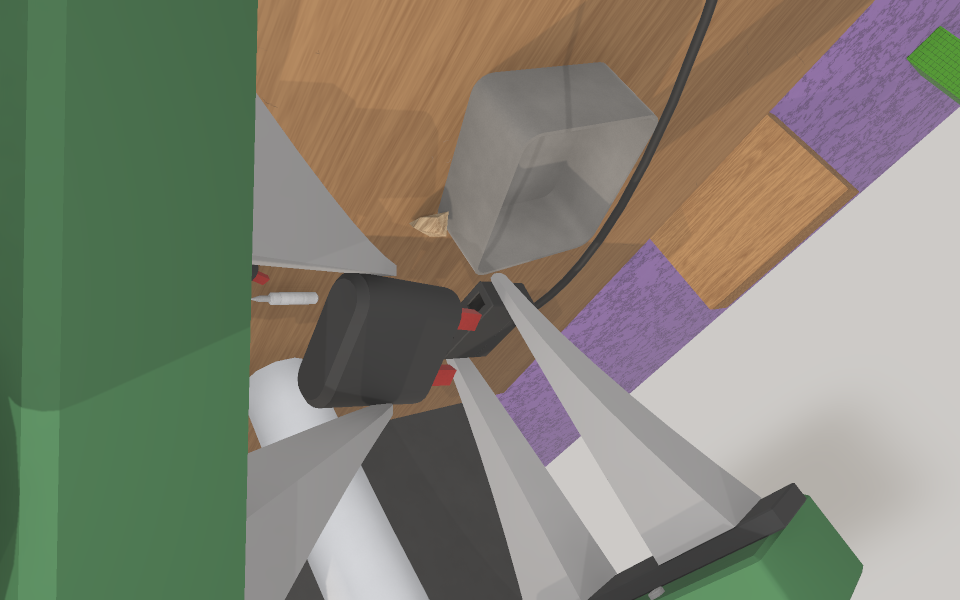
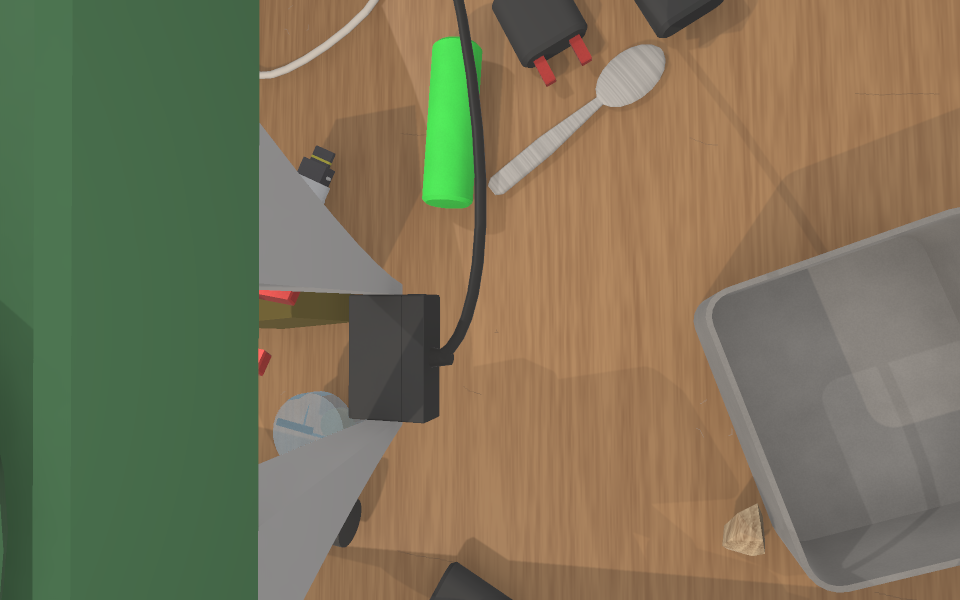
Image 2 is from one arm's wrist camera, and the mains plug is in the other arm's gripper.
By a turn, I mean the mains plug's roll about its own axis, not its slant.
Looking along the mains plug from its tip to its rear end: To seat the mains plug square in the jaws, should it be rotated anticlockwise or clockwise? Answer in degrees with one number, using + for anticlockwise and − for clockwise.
-25
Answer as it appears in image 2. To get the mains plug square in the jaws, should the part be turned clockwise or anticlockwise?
clockwise
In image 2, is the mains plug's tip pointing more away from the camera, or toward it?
toward
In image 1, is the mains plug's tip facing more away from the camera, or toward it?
away
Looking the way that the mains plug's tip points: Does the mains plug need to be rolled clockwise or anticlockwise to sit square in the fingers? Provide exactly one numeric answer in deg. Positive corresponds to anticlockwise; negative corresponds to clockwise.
25
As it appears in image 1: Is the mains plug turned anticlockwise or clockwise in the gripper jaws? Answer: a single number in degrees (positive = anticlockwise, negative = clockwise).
-25
